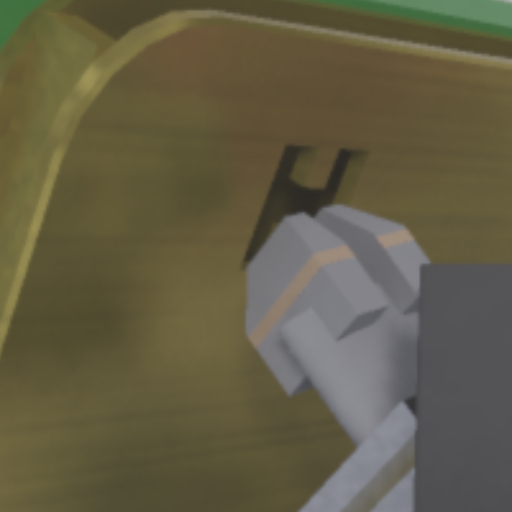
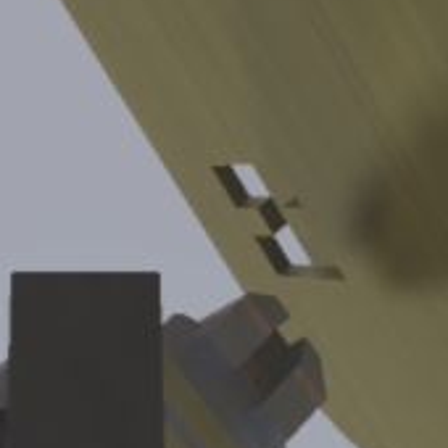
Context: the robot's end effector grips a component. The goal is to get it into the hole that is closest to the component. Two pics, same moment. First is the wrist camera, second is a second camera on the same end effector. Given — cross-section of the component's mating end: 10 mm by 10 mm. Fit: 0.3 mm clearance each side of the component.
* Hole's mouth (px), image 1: [305, 209]
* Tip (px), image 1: [293, 235]
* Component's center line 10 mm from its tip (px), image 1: [369, 342]
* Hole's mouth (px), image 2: [276, 222]
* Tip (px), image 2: [274, 339]
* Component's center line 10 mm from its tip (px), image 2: [205, 409]
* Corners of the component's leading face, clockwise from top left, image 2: [229, 321], [276, 296], [320, 356], [272, 380]
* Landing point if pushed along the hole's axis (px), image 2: [321, 299]
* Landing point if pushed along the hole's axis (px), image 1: [245, 203]
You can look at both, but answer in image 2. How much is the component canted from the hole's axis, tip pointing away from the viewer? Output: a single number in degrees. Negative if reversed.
23
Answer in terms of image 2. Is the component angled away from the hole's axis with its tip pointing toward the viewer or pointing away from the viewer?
Away
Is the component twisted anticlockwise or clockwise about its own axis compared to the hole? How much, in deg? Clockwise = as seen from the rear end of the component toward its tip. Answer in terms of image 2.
11 degrees anticlockwise
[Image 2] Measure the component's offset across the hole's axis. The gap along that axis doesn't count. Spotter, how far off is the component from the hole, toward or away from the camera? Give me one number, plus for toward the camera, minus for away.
-3 mm
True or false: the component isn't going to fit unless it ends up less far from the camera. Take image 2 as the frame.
True
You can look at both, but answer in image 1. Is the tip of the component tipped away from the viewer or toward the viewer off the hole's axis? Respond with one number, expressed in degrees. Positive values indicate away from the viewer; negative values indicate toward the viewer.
-13
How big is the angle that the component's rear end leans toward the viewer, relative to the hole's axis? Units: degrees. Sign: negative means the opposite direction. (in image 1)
-13
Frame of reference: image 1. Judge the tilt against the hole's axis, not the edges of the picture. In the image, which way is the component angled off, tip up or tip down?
Tip up
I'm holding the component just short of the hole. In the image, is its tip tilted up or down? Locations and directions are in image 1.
Up
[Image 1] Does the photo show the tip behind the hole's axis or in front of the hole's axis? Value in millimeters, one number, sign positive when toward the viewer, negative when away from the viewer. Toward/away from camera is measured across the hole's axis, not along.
7
